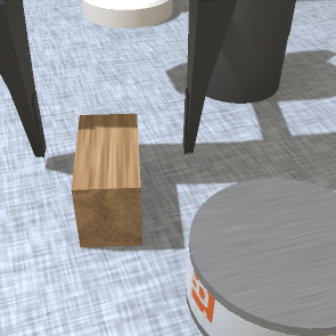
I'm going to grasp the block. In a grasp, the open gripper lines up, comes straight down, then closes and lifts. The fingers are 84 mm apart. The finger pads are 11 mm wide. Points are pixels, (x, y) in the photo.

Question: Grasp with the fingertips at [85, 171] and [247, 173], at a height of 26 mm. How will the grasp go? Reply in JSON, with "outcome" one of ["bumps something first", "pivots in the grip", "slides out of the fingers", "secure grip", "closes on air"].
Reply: {"outcome": "bumps something first"}
